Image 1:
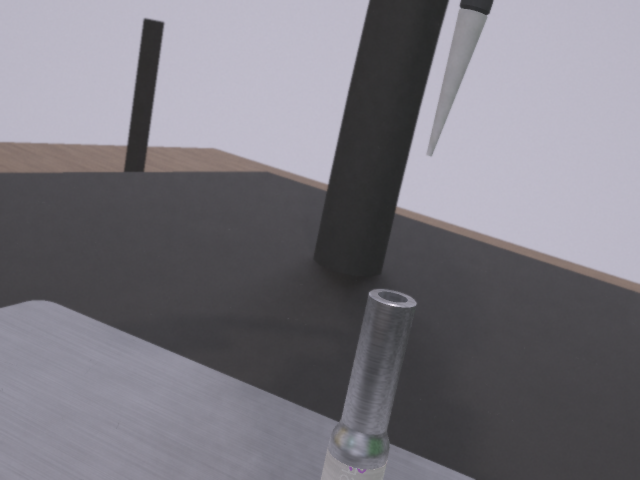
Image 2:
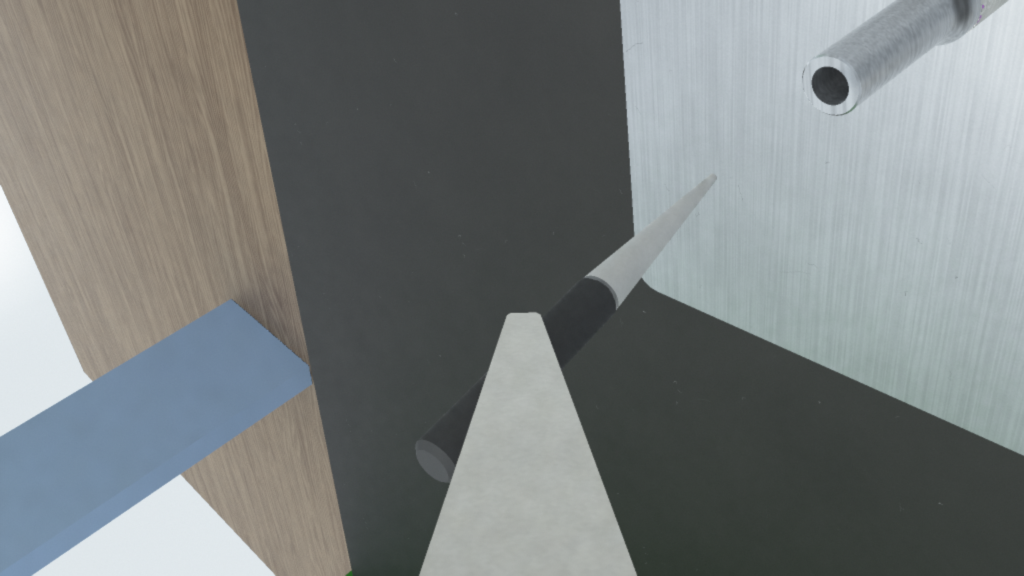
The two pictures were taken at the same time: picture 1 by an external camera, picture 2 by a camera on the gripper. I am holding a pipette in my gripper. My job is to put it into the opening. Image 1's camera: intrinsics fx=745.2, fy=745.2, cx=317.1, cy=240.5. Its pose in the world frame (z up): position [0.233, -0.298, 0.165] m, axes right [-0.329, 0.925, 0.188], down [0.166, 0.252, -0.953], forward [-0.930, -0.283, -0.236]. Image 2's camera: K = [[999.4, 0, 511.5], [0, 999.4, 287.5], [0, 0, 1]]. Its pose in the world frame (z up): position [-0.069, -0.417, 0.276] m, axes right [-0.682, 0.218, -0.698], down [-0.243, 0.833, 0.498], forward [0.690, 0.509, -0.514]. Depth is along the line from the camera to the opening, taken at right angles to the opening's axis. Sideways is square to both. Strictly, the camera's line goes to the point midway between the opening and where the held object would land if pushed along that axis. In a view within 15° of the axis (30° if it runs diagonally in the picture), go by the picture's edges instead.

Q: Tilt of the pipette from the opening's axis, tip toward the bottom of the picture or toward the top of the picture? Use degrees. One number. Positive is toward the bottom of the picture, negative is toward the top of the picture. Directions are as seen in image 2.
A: -7
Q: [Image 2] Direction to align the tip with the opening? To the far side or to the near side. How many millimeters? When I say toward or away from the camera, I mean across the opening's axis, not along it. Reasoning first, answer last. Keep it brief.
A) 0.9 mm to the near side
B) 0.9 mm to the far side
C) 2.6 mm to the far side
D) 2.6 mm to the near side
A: Image 2: tip at (713, 177), opening at (830, 86)
Image 1: tip at (428, 155), opening at (392, 297)
Let g be the gap along the axis, d the offset away from image 2's camera, and s the offset downward in image 2
s ≈ 0.8 mm
In image 2 it looks 25.4 mm out along the axis: 0.62 g + 0.78 d = 25.4
In image 1 it looks 38.2 mm out along the axis: 0.96 g - 0.25 d + 0.14 s = 38.2
Solving: g = 39.9 mm, d = 0.9 mm
Answer: A
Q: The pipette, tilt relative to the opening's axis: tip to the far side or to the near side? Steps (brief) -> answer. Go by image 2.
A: If it were straight, the pipette would be seen about 46° from end-on
It's seen about 44° from end-on
Its back end leans 46 - 44 = 2° to the near side, so its tip points to the far side
Answer: far side
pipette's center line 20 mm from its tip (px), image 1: (452, 81)
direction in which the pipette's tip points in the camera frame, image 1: [-0.28, 0.95, 0.15]
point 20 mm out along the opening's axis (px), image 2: (774, 126)
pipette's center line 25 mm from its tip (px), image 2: (640, 252)
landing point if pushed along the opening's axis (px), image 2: (829, 90)
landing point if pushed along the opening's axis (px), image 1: (396, 298)
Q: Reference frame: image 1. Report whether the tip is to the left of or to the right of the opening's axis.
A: right
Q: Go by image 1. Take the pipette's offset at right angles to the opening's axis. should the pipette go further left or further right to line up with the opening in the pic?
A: further left
